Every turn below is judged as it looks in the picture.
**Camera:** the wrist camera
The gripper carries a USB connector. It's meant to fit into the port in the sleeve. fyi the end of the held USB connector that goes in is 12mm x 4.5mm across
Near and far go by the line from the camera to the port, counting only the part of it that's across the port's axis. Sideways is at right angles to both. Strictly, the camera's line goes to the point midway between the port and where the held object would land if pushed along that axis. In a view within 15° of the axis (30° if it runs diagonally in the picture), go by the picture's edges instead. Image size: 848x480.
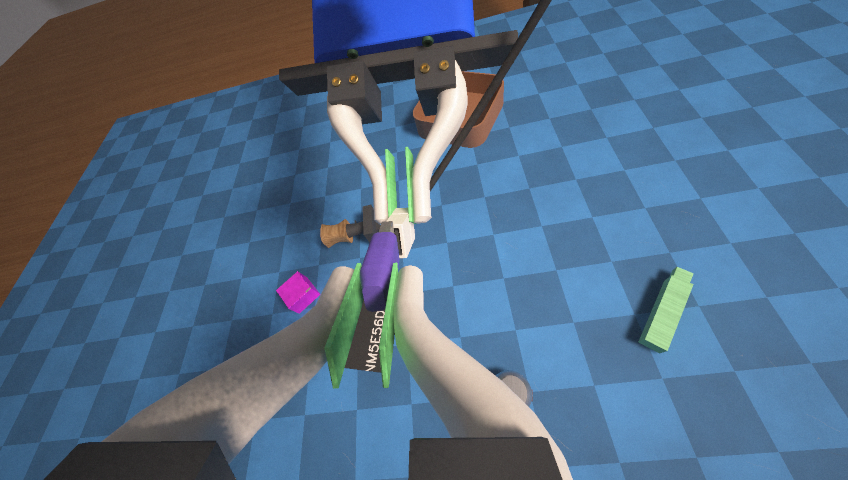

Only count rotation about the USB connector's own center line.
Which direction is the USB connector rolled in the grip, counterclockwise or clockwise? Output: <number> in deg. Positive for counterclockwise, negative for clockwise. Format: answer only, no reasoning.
4
